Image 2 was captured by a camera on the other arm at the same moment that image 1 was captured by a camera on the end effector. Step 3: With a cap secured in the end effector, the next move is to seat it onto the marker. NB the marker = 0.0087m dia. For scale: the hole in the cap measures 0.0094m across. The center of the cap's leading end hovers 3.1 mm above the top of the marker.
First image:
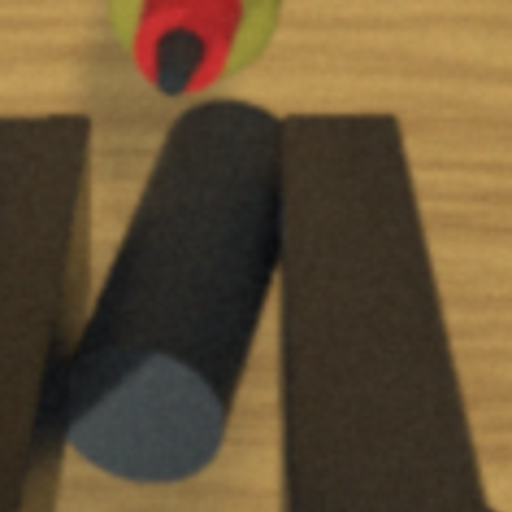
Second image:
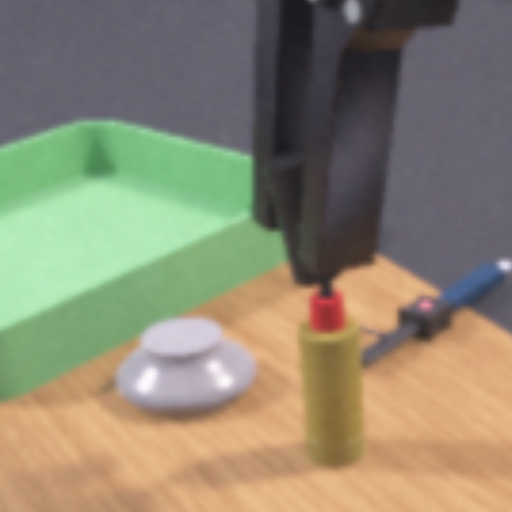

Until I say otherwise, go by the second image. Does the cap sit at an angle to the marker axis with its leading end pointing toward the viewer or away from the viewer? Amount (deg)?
2.9° toward
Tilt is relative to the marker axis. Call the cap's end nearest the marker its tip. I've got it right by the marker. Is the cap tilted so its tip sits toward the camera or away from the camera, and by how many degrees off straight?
Tip toward the camera, 2.9°
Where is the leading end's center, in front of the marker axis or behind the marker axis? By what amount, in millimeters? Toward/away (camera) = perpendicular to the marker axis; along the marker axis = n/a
7 mm in front
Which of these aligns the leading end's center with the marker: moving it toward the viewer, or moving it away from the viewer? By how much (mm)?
7 mm away
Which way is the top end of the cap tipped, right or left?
It's tipped left.
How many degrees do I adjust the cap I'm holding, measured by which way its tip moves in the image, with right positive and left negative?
-8.9°
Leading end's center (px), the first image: [235, 158]
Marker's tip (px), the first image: [171, 81]
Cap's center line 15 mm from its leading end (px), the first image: [188, 284]
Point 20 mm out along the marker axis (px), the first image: [133, 219]
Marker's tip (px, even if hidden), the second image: [325, 276]
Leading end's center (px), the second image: [318, 277]
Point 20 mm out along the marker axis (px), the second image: [320, 196]
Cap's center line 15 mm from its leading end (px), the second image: [303, 216]
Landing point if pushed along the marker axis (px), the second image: [319, 289]
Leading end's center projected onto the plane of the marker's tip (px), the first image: [239, 138]
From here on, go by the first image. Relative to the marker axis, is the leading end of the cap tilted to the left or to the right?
Right
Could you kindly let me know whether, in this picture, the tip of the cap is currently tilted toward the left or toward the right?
The tip is tilted toward the right.
